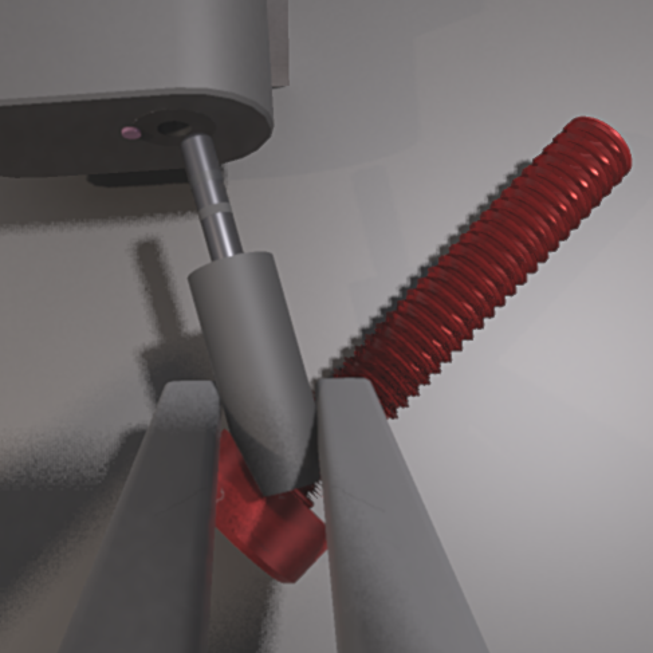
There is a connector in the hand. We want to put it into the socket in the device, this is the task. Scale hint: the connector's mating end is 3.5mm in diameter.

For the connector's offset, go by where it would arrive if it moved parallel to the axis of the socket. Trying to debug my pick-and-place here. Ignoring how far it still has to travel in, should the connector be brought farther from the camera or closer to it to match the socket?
Farther

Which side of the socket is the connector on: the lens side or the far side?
the lens side

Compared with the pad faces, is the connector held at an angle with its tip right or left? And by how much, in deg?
14.7° left

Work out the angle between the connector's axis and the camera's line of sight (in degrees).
67.7

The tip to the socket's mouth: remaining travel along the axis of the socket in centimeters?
0.28 cm

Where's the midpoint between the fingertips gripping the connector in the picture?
(268, 395)

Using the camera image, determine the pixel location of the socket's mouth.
(174, 128)

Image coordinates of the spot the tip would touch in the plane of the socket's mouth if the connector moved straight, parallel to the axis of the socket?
(192, 112)

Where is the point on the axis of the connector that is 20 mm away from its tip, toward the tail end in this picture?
(245, 323)

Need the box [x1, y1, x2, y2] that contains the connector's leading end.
[182, 132, 205, 143]

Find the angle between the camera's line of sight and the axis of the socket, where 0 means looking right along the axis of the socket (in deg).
65.1

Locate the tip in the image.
(194, 138)

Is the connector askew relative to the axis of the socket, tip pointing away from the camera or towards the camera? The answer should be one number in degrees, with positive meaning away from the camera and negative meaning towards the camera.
-1.2

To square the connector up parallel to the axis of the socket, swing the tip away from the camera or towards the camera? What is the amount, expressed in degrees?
1.2° away

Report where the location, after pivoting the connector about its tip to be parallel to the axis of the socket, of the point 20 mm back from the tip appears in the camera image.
(204, 328)

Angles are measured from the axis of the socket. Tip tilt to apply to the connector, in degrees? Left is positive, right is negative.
-12.4°

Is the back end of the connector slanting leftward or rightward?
It slants rightward.

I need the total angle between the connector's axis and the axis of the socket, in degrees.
12.4
